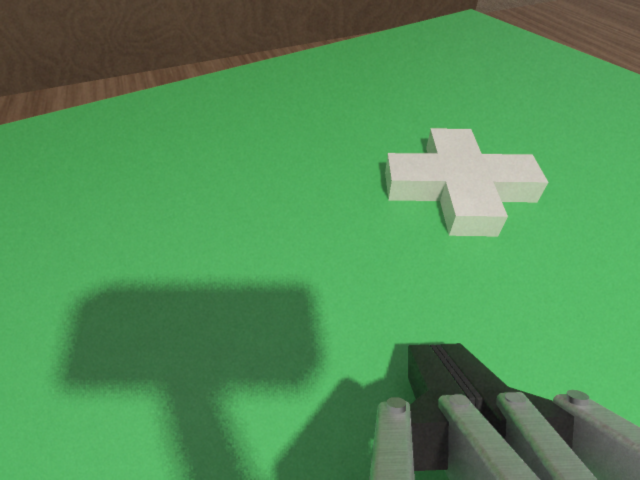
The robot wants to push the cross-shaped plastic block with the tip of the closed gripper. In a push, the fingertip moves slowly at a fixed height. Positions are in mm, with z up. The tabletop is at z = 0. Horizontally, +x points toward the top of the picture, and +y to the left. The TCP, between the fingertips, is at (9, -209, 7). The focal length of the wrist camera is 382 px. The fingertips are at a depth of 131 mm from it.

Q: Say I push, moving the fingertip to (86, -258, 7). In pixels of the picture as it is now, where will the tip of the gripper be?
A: (505, 206)

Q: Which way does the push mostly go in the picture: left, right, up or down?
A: up

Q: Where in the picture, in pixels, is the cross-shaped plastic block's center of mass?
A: (461, 177)

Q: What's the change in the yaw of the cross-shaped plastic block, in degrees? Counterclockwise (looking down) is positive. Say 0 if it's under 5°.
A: 17

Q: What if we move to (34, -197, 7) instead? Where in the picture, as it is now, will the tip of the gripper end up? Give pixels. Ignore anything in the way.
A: (391, 299)
